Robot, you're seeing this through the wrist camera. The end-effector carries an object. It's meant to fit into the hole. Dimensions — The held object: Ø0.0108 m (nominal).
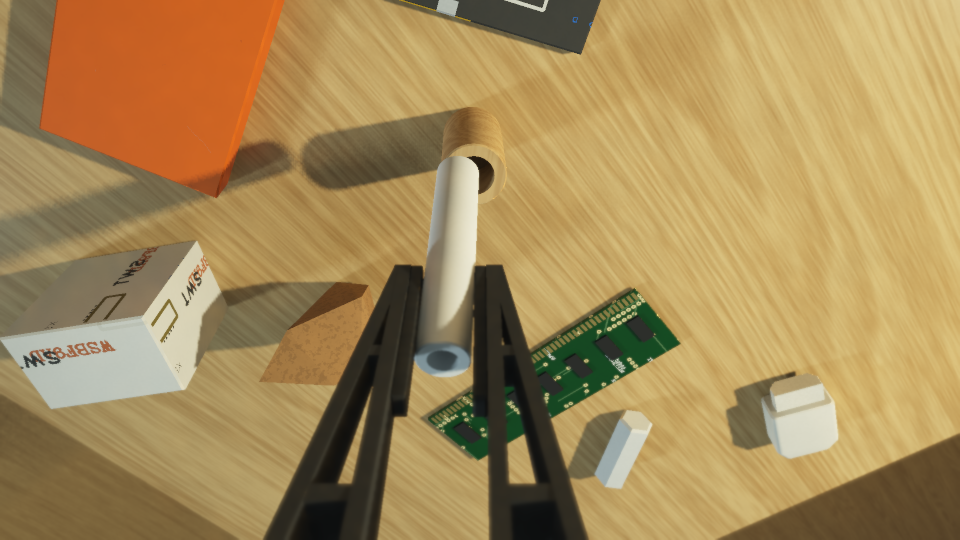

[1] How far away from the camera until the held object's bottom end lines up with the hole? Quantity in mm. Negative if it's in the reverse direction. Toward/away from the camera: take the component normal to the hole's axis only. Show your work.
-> Tip at (457,173), hole at (473,175)
Gap along the axis ≈ 7.6 mm
Pushed straight in, it lands at (458,162)
Its miss has a component of 13.9 px nearer to the camera
Scale that way ≈ 3.45 px/mm
Offset = 13.9 / 3.45 = 4.0 mm
=> +4.0
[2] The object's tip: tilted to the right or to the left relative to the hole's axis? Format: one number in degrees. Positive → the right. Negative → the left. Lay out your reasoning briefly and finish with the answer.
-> Tip at (457,173)
50 mm back along its center line: (446,317)
If it were straight, that would be at (455,280)
The difference has a component of 10.6 px to the left
At about 5.12 px/mm, that's 10.6 / 5.12 = 2.1 mm
Its tail end leans asin(2.1 / 50) = 2° that way, so its tip points to the right
=> +2
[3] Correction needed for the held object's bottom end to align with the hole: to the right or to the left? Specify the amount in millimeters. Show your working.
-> Tip at (457,173), hole at (473,175)
Gap along the axis ≈ 7.6 mm
Pushed straight in, it lands at (458,162)
Its miss has a component of 15.4 px to the left
Scale that way ≈ 3.72 px/mm
Offset = 15.4 / 3.72 = 4.1 mm
=> Right, 4.1 mm
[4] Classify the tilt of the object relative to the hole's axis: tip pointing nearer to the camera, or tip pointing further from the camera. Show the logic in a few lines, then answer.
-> Tip at (457,173)
50 mm back along its center line: (446,317)
If it were straight, that would be at (455,280)
The difference has a component of 40.3 px further from the camera
At about 4.19 px/mm, that's 40.3 / 4.19 = 9.6 mm
Its tail end leans asin(9.6 / 50) = 11° that way, so its tip points nearer to the camera
=> Nearer
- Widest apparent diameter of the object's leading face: 42 px
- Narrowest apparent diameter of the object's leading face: 34 px
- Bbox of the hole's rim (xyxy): [452, 156, 494, 194]
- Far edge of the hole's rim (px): (473,194)
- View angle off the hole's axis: 24°
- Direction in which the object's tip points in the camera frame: [0.02, -0.69, 0.73]
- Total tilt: 11°
